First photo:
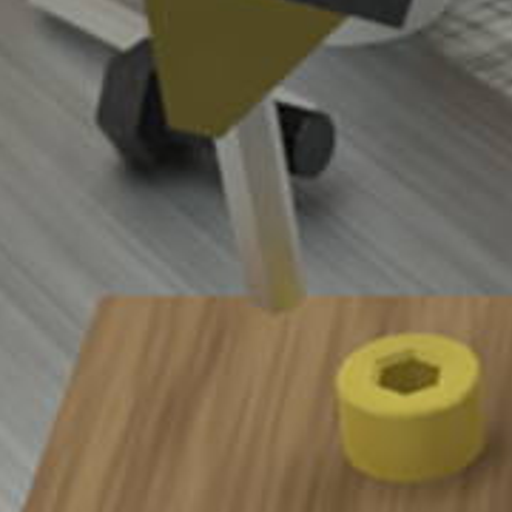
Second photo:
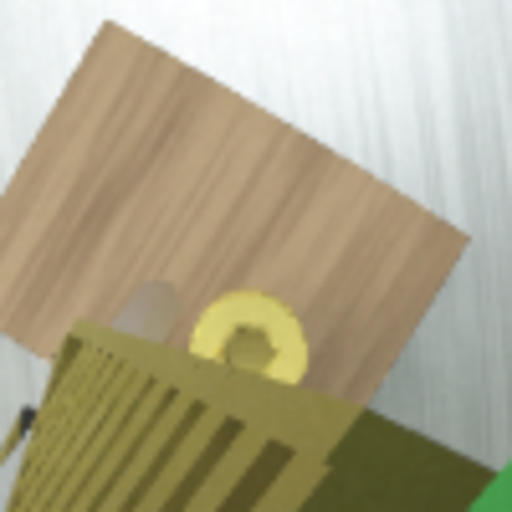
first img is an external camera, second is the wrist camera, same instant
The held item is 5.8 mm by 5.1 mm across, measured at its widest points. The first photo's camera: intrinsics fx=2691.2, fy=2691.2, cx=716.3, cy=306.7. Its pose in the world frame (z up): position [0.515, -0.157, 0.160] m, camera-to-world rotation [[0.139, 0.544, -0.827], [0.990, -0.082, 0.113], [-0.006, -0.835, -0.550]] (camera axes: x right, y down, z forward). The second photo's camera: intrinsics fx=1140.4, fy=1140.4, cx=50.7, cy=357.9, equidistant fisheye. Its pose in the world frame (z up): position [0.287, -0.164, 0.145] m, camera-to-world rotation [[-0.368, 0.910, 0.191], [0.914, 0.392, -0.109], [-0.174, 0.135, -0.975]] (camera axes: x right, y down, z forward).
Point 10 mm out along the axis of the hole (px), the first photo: (401, 282)

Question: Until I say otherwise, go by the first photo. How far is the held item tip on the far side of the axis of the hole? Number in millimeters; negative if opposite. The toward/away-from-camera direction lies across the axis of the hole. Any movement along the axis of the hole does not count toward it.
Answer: 3

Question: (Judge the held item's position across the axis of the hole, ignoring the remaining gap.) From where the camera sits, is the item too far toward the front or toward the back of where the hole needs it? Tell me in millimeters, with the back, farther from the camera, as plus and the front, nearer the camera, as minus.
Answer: +3 mm
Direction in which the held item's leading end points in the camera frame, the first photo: [0.01, 0.66, 0.75]

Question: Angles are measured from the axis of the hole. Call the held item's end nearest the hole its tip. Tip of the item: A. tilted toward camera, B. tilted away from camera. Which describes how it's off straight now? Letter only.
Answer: B

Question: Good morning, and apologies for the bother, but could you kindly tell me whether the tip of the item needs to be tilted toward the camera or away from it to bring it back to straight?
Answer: Toward
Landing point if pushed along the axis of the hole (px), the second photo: (164, 296)

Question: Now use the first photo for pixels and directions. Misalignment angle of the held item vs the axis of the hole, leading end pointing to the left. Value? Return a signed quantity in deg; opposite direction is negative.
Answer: -3

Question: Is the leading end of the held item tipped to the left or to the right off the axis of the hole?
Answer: Right
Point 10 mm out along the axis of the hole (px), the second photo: (248, 366)
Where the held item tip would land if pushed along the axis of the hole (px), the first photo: (287, 368)
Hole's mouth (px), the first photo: (409, 371)
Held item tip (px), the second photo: (158, 302)
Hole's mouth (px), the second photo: (248, 353)
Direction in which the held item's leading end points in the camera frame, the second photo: [0.30, -0.36, 0.89]
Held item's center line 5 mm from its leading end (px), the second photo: (148, 317)
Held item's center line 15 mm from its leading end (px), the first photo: (256, 183)
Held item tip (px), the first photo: (278, 294)

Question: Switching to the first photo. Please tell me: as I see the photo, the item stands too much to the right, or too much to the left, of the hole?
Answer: Too much to the left

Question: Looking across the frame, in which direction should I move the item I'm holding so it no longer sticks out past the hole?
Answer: To the right.

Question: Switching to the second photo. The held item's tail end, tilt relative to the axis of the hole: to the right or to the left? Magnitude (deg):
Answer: 8° left

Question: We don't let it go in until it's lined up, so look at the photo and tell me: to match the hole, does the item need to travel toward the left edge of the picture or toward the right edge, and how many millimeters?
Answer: Toward the right edge, 10 mm

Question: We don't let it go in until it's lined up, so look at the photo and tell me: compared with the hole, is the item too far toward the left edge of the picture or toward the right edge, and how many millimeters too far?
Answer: Toward the left edge, 10 mm

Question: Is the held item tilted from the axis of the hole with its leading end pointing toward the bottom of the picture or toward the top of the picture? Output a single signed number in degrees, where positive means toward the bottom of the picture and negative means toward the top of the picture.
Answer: -13
